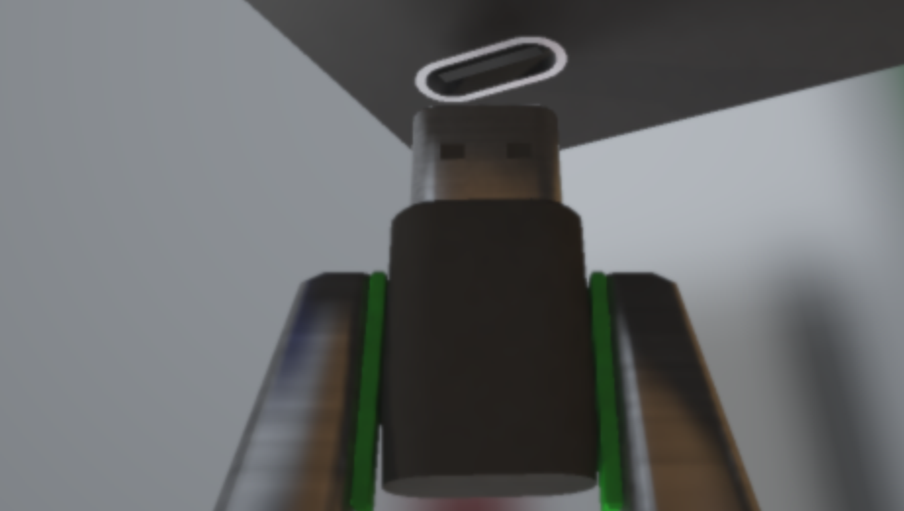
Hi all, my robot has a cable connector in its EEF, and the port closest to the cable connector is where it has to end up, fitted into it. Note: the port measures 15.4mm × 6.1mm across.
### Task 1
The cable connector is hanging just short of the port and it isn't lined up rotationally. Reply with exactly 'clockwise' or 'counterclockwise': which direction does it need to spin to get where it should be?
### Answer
counterclockwise
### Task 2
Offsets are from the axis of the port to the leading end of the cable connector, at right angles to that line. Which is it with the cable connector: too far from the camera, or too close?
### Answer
Too close to the camera, 1 mm.
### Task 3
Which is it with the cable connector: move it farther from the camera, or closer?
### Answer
Move it farther from the camera, 1 mm.
